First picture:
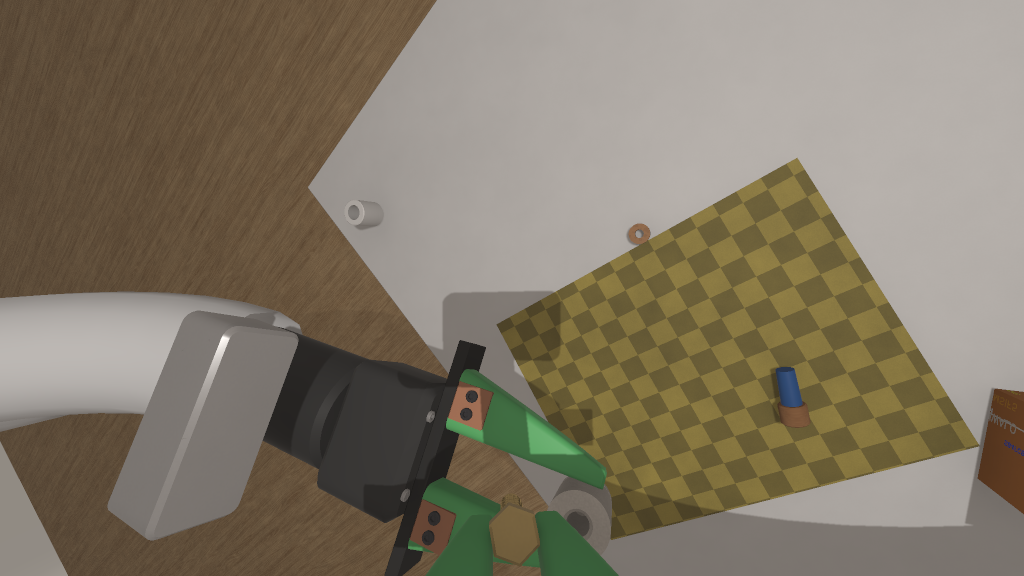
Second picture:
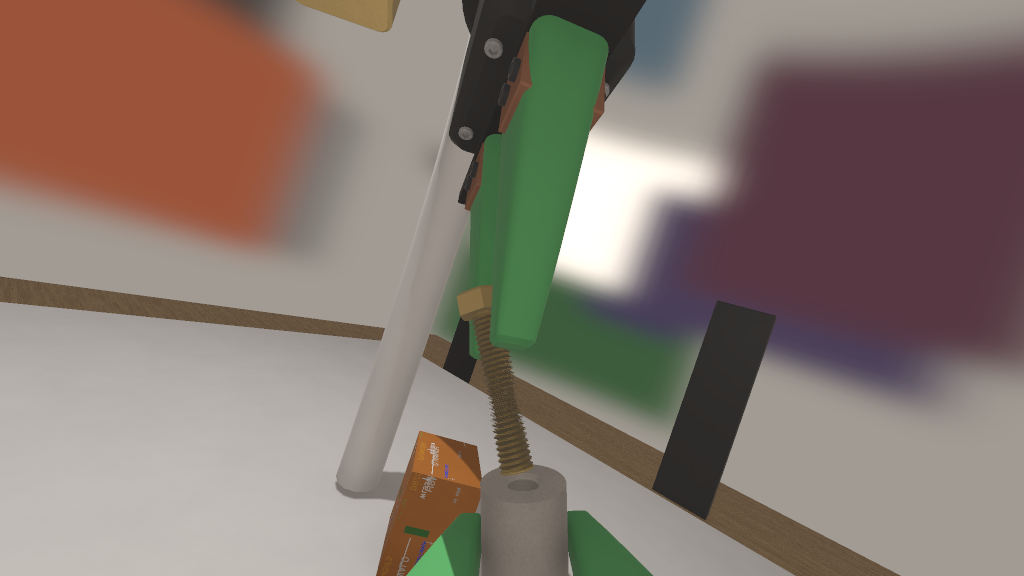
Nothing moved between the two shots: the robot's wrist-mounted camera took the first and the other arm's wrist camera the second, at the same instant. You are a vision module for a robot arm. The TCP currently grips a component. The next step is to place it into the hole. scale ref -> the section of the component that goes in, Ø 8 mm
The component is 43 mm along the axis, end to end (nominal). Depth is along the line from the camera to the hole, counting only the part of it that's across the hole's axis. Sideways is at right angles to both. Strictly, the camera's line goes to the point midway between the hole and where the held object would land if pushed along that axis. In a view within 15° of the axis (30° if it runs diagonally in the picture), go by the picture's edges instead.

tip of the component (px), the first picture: (511, 505)
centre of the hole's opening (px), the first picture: (577, 525)
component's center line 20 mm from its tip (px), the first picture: (512, 517)
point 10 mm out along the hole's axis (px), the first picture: (574, 535)
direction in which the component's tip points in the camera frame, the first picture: [-0.02, 0.33, 0.94]
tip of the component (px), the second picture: (517, 471)
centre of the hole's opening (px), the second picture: (523, 481)
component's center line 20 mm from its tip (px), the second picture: (499, 381)
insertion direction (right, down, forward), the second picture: [0.02, 1.00, -0.03]
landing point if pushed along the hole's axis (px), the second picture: (518, 530)
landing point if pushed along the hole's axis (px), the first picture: (519, 495)
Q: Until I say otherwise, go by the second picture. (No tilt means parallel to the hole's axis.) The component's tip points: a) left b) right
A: b
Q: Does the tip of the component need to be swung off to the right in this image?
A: No.
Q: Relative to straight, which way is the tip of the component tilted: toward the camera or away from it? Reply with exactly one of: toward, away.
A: toward
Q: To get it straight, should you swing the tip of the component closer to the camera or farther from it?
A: farther
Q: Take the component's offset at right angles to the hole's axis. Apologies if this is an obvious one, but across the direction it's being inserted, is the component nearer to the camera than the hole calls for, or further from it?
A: nearer
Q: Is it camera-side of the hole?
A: Yes.
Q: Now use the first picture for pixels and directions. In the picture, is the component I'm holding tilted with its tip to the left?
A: Yes
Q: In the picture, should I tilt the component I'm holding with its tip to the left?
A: No
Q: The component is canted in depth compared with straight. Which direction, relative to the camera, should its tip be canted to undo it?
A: Toward the camera
